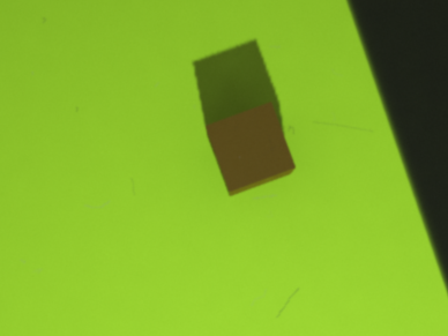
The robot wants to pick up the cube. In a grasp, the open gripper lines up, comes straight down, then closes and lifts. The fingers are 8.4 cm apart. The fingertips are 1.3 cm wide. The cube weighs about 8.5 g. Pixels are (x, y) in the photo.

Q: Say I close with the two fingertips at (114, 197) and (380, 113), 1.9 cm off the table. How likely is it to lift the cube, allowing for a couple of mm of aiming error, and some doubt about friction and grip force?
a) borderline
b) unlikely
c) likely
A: a
